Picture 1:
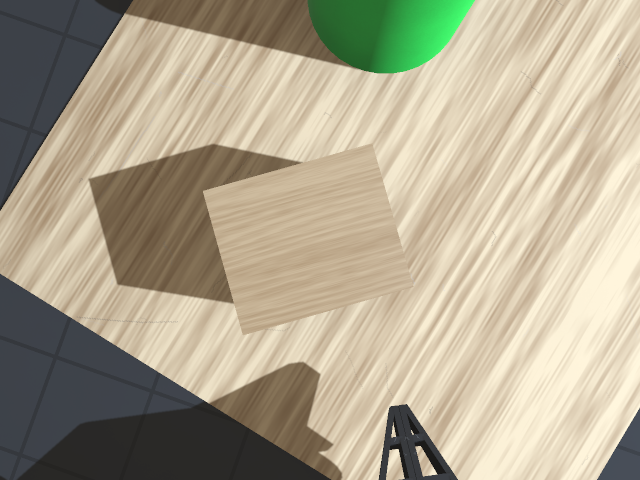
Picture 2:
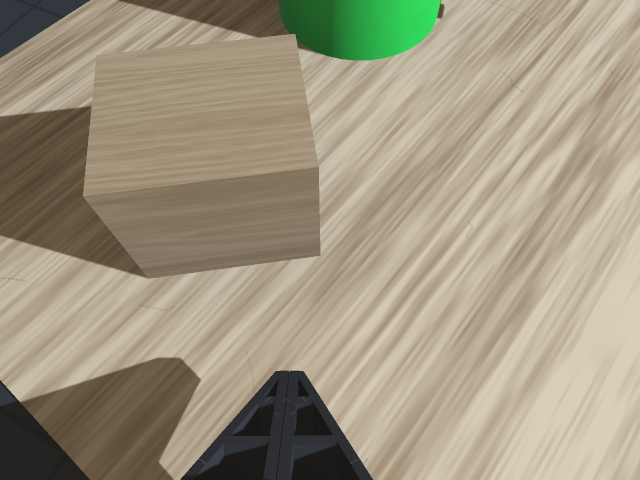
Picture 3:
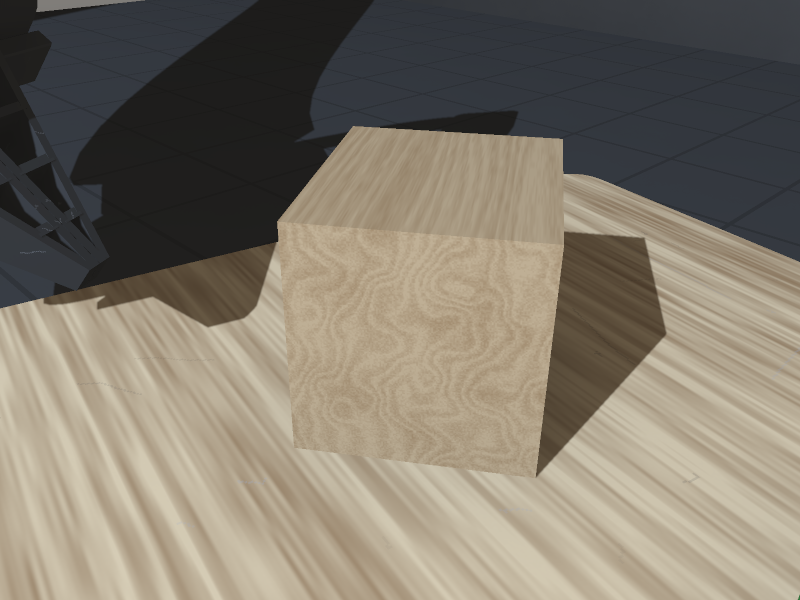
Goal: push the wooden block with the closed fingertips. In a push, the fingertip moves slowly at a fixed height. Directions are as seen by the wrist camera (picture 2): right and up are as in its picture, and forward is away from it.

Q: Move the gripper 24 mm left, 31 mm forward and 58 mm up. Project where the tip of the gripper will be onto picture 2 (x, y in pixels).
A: (226, 192)

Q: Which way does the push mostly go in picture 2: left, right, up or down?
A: up

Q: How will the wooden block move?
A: It slides along with almost no turn.

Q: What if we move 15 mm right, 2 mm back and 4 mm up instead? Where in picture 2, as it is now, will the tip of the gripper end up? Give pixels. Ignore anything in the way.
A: (343, 369)
